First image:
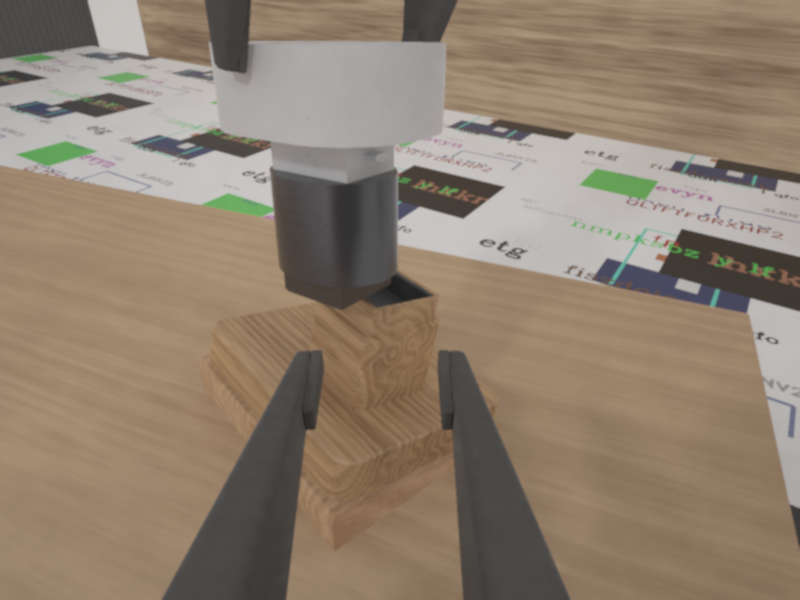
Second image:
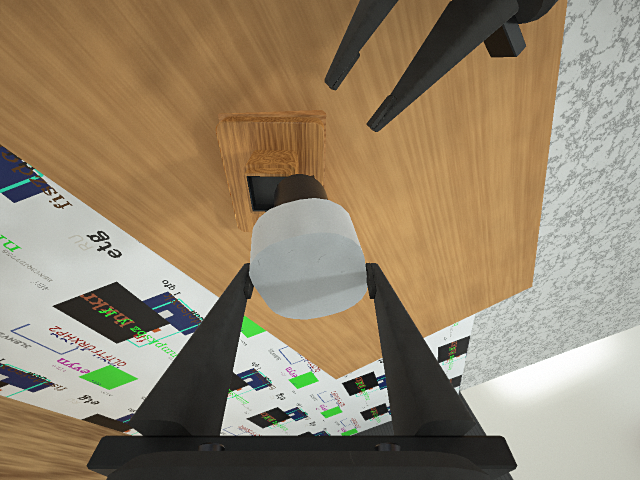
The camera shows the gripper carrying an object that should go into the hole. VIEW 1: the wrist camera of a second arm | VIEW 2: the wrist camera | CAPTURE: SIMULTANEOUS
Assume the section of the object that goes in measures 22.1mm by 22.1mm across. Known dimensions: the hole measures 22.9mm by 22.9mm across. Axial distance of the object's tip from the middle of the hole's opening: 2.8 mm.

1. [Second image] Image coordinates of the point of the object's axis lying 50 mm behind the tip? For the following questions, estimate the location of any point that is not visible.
(309, 255)
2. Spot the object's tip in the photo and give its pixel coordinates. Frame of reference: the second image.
(300, 194)
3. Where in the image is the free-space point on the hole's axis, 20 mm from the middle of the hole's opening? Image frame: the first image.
(393, 227)
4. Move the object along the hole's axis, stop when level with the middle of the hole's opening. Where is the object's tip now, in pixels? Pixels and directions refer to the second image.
(300, 192)
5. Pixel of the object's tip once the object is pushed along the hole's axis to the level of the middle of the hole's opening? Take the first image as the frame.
(337, 296)
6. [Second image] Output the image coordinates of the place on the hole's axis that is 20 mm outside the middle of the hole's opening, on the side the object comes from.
(263, 211)
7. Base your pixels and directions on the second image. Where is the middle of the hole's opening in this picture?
(269, 194)
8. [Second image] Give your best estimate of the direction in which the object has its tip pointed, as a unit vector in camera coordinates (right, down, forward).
[-0.14, -0.70, 0.71]
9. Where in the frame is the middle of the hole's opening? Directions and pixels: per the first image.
(382, 285)
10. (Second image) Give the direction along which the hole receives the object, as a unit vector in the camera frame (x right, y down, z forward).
[0.00, -0.62, 0.79]
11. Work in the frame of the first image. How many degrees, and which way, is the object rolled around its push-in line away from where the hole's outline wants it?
13° counterclockwise.
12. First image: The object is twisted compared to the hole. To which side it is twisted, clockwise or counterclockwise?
Counterclockwise
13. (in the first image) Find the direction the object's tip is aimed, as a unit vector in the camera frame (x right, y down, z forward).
[0.00, 0.90, 0.43]
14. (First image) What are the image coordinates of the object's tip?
(339, 288)
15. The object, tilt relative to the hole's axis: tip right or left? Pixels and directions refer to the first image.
right
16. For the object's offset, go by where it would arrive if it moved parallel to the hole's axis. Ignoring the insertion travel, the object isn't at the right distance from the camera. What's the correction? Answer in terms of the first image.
Move it farther from the camera.
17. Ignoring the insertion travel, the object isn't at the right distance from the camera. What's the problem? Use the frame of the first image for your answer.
It's too close to the camera.
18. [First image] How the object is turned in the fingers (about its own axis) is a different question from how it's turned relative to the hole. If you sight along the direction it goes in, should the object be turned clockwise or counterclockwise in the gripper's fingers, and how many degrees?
Clockwise, 12 degrees
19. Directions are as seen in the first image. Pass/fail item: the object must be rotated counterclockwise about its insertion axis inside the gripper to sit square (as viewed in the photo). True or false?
False
